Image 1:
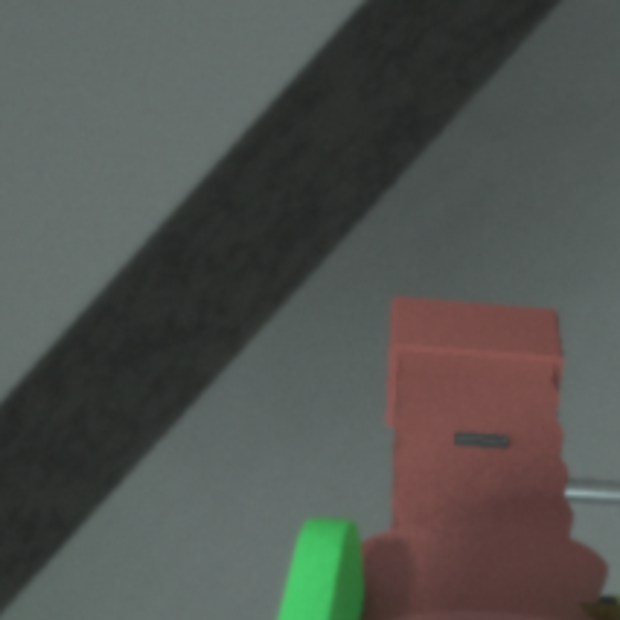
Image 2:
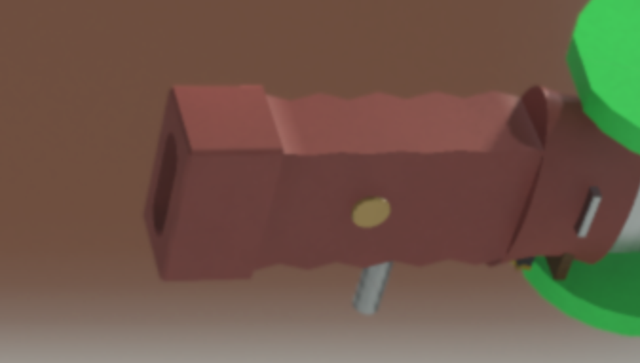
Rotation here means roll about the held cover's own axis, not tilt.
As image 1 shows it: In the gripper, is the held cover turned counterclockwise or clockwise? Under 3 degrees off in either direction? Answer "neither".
clockwise
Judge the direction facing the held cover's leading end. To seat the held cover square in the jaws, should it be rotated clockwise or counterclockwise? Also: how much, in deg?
clockwise, 4 degrees
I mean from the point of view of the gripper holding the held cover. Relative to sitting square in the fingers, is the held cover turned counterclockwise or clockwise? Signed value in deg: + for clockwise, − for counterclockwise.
4
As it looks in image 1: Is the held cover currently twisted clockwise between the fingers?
yes
